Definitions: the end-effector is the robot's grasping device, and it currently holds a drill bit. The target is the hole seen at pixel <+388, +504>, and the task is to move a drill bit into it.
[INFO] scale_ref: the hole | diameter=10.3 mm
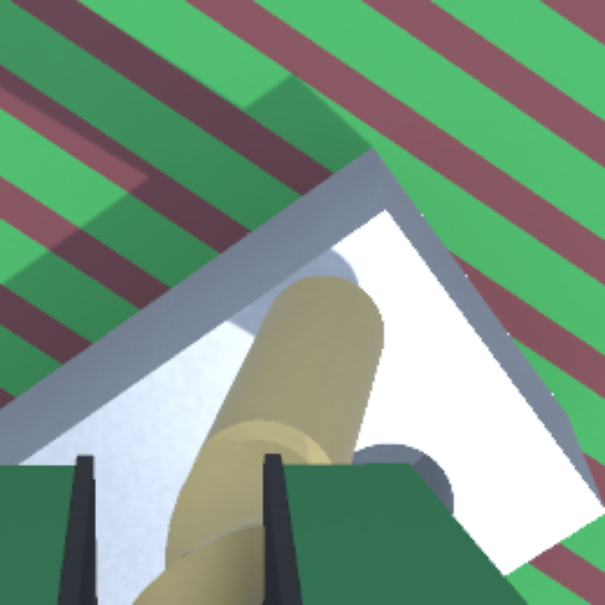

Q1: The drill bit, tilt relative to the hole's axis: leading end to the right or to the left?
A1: Right

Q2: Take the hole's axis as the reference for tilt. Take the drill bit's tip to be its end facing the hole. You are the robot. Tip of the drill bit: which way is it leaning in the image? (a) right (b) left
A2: a

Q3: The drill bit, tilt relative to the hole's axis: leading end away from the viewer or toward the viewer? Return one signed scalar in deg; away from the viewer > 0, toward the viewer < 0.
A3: 1.5

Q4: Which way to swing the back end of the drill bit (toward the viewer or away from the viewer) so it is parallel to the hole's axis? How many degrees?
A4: 1.5° away

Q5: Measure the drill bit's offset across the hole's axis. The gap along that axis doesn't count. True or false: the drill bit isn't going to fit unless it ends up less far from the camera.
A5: False

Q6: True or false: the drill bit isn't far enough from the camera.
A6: True
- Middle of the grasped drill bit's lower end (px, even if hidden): (325, 330)
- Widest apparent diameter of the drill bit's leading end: 96 px
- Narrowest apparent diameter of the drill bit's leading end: 91 px
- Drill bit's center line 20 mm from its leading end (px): (291, 418)
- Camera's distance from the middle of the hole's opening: 15.8 cm
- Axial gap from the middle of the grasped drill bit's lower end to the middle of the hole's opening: 3.6 mm
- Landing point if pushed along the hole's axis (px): (324, 315)
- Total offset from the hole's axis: 16.3 mm
